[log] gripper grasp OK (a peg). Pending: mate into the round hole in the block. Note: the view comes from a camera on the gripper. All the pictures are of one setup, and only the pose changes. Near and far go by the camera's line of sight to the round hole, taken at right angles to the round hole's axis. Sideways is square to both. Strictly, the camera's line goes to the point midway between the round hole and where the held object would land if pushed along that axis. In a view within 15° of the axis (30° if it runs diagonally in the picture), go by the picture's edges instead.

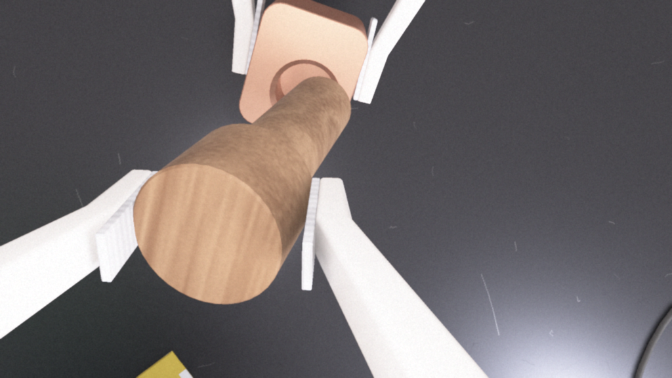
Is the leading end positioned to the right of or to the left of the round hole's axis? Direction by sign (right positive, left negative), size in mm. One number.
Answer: 7
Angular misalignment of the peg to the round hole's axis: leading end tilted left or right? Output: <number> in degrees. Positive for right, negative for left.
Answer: 11
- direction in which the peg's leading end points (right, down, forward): [0.22, -0.41, 0.89]

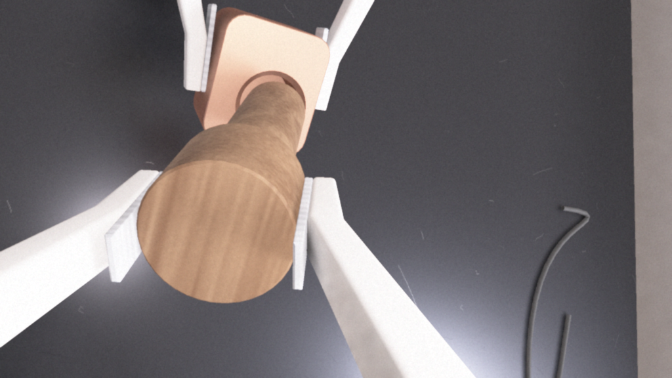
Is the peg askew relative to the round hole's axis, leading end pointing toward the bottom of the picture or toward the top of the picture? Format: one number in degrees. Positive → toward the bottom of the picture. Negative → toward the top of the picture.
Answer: 0
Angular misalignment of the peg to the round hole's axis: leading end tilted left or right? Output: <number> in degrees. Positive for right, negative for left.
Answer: 20
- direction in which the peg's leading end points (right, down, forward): [0.01, -0.39, 0.92]

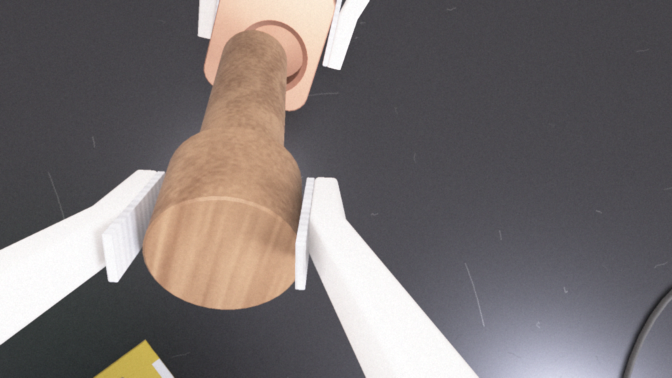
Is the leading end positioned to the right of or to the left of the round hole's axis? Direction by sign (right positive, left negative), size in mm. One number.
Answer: -4
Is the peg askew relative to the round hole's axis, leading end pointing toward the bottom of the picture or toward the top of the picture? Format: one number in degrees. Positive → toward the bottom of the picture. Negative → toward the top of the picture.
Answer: -15
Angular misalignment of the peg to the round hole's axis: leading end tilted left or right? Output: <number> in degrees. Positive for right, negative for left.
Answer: -4
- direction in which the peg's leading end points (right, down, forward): [-0.05, -0.61, 0.79]

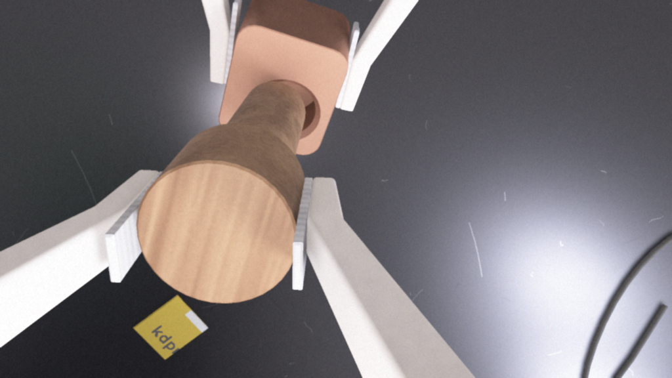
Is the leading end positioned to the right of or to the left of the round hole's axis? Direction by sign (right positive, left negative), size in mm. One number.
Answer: -3
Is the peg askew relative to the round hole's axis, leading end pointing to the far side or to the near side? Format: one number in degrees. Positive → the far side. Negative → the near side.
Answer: 17
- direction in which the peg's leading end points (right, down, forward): [0.01, -0.39, 0.92]

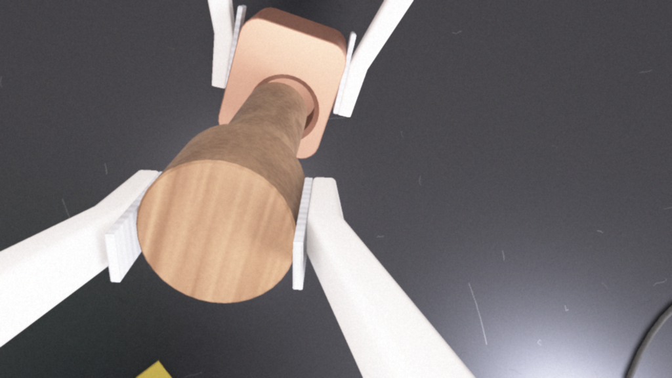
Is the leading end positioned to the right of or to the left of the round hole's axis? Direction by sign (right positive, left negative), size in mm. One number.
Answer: -2
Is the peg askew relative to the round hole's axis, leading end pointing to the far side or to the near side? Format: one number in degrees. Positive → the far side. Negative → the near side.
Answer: 2
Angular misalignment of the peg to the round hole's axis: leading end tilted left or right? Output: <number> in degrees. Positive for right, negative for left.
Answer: 1
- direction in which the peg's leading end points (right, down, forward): [0.02, -0.39, 0.92]
